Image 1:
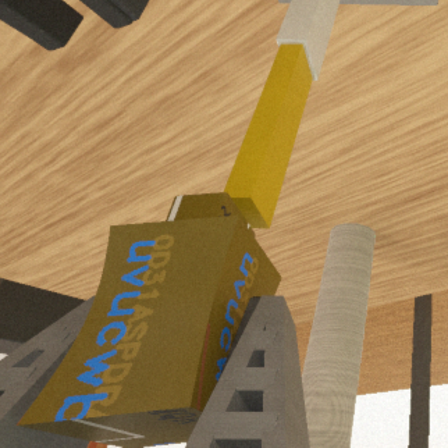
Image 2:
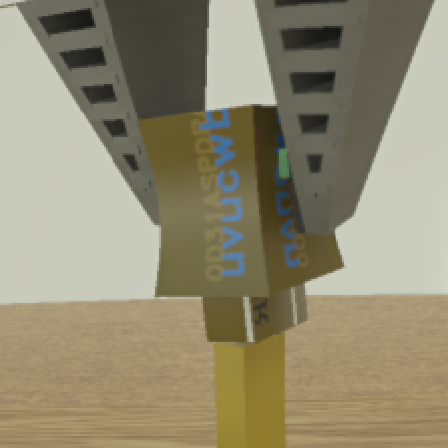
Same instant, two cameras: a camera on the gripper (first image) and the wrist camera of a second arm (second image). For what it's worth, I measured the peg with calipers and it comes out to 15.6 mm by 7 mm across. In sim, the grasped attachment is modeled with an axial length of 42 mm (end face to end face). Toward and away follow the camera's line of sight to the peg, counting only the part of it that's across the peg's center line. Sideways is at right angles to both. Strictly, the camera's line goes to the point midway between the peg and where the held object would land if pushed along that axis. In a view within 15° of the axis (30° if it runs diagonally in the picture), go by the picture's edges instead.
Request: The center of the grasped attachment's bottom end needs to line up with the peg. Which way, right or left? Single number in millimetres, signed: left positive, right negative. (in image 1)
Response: -5.9
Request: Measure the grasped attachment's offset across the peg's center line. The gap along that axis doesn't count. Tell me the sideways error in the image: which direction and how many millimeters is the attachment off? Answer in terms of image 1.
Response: Left, 5.9 mm
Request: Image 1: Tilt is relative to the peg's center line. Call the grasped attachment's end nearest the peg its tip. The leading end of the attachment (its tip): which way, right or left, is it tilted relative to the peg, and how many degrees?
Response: Left, 4°
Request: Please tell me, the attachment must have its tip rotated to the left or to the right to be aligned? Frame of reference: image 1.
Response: To the right.
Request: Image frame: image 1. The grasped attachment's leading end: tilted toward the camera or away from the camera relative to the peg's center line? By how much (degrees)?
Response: away, 4°
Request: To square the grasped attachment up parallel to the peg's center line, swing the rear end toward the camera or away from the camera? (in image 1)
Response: away
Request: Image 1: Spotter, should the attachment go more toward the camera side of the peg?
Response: No
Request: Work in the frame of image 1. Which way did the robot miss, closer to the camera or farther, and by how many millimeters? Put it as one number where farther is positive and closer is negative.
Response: -1.3 mm
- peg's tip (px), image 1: (246, 213)
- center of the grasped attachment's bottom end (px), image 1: (218, 216)
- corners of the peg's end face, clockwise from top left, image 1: (221, 197), (250, 197), (269, 228), (242, 228)
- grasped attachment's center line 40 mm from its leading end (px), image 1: (158, 420)
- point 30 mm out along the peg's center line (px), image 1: (202, 347)
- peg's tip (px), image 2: (249, 337)
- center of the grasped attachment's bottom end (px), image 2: (259, 330)
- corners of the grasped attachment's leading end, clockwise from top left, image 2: (205, 342), (260, 319), (309, 319), (258, 343)
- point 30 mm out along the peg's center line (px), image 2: (249, 186)
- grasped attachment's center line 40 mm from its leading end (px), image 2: (240, 120)
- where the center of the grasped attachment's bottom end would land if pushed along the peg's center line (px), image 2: (259, 344)
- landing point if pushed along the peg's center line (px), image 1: (222, 205)
